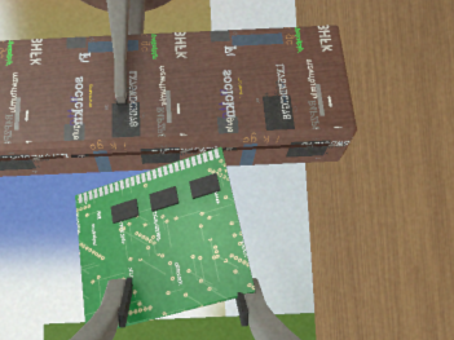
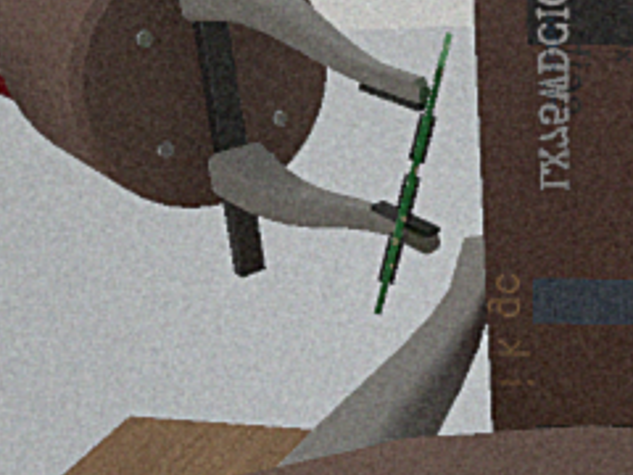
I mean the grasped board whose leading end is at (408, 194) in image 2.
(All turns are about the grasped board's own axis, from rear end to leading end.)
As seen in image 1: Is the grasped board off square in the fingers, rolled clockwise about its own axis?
no
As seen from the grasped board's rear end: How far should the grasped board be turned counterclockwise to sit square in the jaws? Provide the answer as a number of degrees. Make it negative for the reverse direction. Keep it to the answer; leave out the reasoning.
-17
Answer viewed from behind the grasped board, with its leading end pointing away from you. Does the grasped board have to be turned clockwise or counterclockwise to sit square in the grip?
clockwise
